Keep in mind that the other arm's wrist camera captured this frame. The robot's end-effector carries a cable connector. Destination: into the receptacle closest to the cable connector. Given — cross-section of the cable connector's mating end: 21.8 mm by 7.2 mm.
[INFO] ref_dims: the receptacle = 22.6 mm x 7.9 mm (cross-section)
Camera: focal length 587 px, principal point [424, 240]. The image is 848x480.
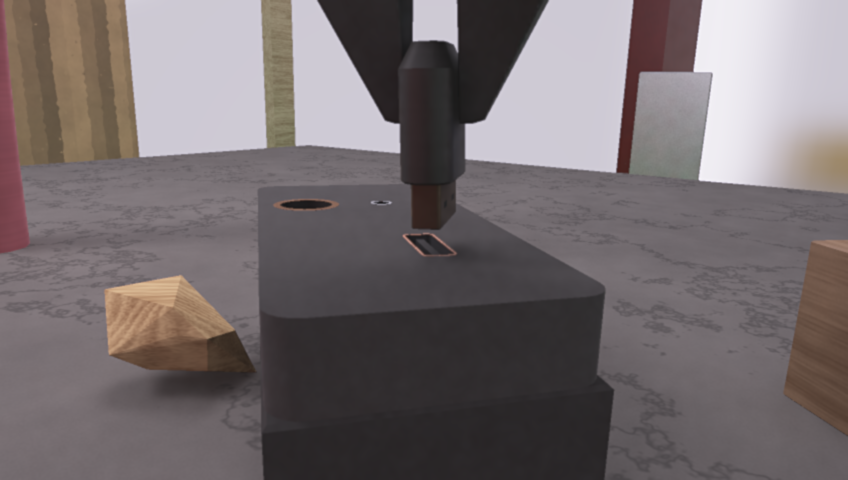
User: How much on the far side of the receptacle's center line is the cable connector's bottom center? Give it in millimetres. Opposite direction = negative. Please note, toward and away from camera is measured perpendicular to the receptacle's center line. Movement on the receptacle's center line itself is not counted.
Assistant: -5.8
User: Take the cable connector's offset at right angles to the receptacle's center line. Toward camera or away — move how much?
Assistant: 5.8 mm away from the camera.
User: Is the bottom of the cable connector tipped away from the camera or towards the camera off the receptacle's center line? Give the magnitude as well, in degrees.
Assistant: 1° away
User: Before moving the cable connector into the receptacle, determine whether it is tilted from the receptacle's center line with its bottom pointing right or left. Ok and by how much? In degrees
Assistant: 2° right
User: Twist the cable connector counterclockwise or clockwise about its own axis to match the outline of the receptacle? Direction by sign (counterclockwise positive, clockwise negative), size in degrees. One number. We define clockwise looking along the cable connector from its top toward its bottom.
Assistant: 28
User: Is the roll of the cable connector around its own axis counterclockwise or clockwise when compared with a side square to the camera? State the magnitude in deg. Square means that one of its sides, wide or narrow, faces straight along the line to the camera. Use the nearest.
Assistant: 12° clockwise
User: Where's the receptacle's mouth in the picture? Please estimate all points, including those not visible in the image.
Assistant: [428, 244]
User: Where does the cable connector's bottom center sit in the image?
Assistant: [435, 219]
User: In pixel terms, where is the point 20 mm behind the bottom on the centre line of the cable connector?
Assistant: [434, 139]
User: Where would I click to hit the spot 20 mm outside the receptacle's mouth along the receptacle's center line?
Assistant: [430, 168]
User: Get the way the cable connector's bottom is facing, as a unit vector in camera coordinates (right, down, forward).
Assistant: [0.01, 0.97, 0.25]
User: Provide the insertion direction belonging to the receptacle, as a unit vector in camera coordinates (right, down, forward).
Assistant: [-0.02, 0.97, 0.24]
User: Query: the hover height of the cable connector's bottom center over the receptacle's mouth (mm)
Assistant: 7.8
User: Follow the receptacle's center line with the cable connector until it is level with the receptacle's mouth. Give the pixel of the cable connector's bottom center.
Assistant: [434, 249]
